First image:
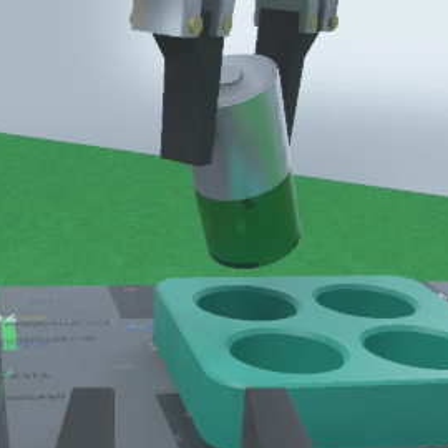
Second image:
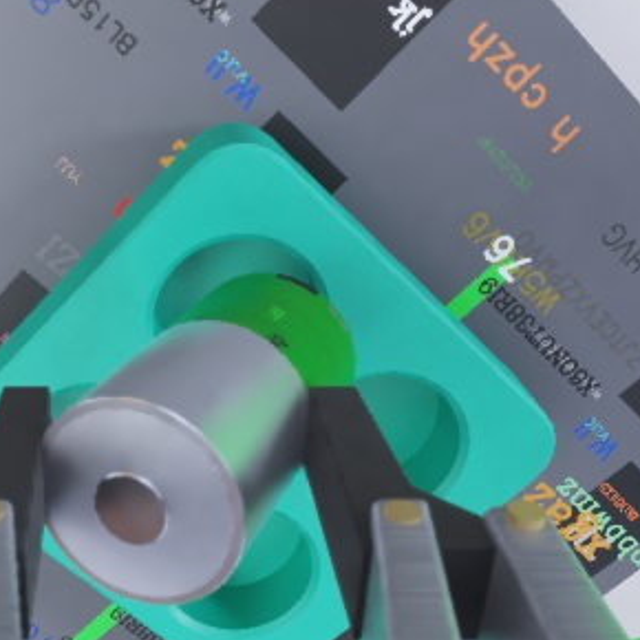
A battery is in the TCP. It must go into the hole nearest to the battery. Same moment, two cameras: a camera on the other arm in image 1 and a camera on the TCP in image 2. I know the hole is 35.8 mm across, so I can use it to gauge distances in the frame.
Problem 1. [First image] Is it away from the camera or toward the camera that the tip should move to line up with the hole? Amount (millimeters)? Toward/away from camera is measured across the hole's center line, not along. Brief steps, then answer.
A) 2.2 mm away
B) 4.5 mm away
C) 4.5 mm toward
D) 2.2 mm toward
The first image: tip at [253, 240], hole at [247, 302]
The second image: tip at [270, 355], hole at [238, 323]
Let g be the gap along the axis, d the offset away from the first image's camera, and s the offset to the right in the first image
s ≈ 0.2 mm
In the first image it looks 21.8 mm out along the axis: 0.95 g + 0.32 d = 21.8
In the second image it looks 4.4 mm across the axis (right is positive): 0.97 d + 0.24 s = 4.4
Solving: g = 21.4 mm, d = 4.5 mm
Answer: C
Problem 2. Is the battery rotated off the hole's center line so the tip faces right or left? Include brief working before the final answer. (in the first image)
Tip at [253, 240]
50 mm back along its center line: [230, 111]
If it were straight, that would be at [268, 91]
The difference has a component of 35.1 px left
At about 3.12 px/mm, that's 35.1 / 3.12 = 11.2 mm
Its rear end leans asin(11.2 / 50) = 13° that way, so its tip points right
Answer: Right
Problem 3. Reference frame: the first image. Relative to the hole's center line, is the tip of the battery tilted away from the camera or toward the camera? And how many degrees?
Away, 22°
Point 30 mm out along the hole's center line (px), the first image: [255, 219]
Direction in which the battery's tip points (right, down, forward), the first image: [0.23, 0.69, 0.68]
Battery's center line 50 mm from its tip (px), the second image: [164, 471]
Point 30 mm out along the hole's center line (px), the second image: [253, 384]
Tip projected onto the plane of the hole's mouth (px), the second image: [257, 314]
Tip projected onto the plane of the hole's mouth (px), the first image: [247, 298]
